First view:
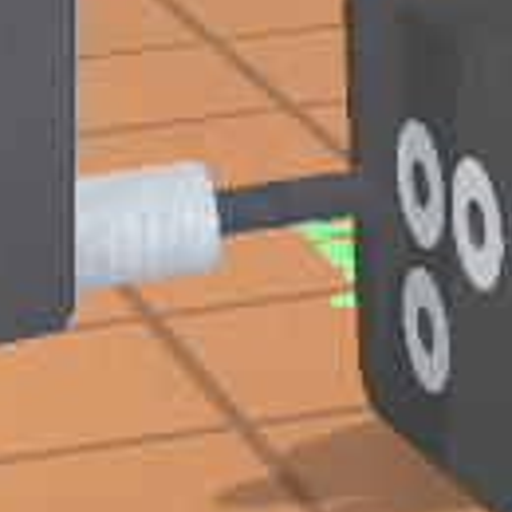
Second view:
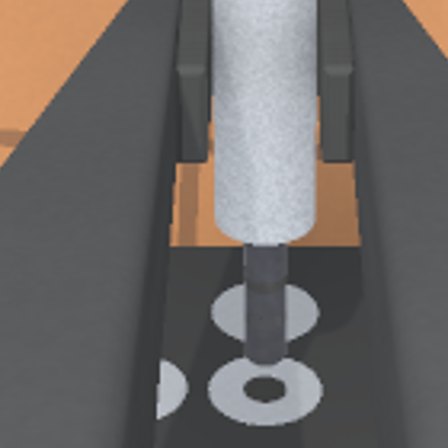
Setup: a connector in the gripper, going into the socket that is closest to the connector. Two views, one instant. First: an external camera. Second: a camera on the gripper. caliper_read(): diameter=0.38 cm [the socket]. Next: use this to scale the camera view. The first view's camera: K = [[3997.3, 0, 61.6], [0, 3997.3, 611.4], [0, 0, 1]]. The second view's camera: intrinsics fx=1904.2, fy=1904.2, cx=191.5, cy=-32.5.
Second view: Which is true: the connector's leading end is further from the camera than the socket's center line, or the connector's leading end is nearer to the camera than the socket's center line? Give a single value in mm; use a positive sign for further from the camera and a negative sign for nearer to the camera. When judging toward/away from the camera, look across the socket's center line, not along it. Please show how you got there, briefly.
The second view: tip at (265,358), socket at (265,389)
The first view: tip at (378,188), socket at (420,184)
Let g be the gap along the axis, d the offset away from the second view's camera, and s the offset to the right in the second view
s ≈ 0.0 mm
In the second view it looks 2.6 mm out along the axis: 0.8 g + 0.6 d = 2.6
In the first view it looks -0.1 mm across the axis (down is positive): 0.95 d - 0.3 s = -0.1
Solving: g = 3.3 mm, d = -0.1 mm
Answer: -0.1
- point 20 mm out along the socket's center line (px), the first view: (168,222)
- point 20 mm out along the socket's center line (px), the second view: (264,189)
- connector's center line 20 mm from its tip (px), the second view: (264,154)
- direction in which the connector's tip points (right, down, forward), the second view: [0.02, 0.91, 0.41]
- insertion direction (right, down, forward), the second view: [0.02, 0.91, 0.41]
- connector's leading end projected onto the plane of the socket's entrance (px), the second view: (265,390)
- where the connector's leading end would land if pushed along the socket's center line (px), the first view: (420,182)
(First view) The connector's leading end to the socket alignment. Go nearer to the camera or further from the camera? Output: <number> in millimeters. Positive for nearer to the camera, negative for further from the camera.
0.0
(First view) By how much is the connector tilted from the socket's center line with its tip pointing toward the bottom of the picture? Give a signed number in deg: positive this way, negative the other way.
0
